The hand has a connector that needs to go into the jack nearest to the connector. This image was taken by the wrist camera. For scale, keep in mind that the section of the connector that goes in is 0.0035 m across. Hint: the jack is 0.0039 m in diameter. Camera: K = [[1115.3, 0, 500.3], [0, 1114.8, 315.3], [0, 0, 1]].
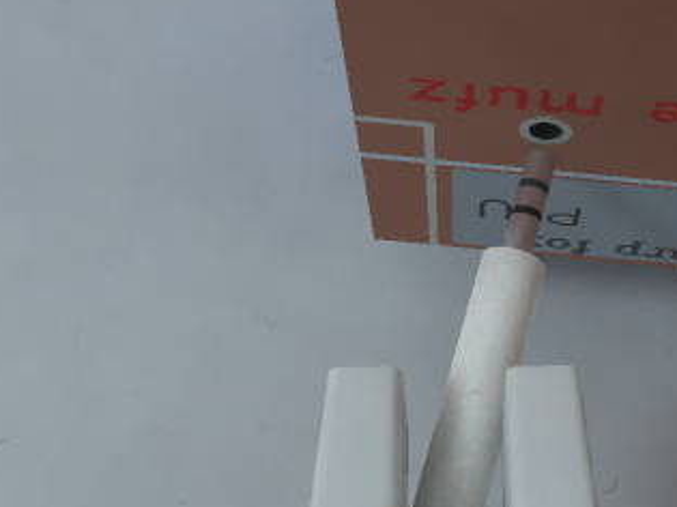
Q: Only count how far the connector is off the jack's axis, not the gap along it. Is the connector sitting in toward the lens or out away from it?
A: out
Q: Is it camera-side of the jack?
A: No.
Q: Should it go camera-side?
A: Yes.
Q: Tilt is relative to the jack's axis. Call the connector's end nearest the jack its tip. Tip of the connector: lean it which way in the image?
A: Left
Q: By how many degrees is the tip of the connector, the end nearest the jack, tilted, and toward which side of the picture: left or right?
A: 9.0° to the right
